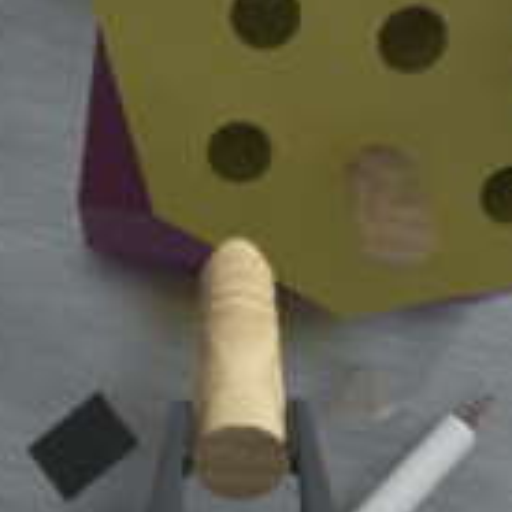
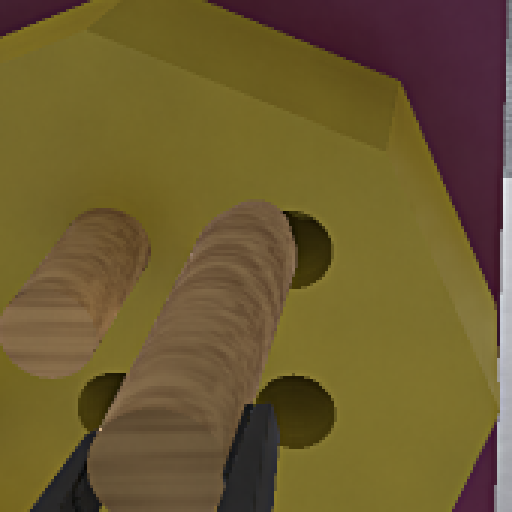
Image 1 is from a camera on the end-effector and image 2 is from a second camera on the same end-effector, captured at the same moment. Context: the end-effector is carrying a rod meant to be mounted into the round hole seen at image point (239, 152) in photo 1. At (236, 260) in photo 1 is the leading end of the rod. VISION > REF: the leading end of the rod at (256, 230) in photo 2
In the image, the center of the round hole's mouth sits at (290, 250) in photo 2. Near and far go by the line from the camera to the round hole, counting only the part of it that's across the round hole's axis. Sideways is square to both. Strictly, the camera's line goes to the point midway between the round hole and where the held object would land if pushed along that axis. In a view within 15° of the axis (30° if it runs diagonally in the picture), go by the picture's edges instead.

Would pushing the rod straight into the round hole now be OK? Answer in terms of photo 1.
Not yet. Move the rod 2 mm right and 15 mm to the near side. Then push it straight in.
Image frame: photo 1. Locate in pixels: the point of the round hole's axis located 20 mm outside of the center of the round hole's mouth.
(240, 188)
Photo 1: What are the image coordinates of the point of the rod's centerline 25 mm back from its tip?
(237, 323)
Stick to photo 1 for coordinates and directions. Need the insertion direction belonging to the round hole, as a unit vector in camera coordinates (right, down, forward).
[-0.01, -0.44, 0.90]
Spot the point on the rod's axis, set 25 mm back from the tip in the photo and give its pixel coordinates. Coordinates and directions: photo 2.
(227, 301)
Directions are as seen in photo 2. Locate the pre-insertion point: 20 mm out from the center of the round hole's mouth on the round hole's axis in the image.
(273, 299)
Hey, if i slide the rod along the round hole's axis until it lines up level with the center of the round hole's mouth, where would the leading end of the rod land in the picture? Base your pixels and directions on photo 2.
(280, 173)
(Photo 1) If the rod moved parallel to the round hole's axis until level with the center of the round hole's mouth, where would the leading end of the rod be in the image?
(234, 209)
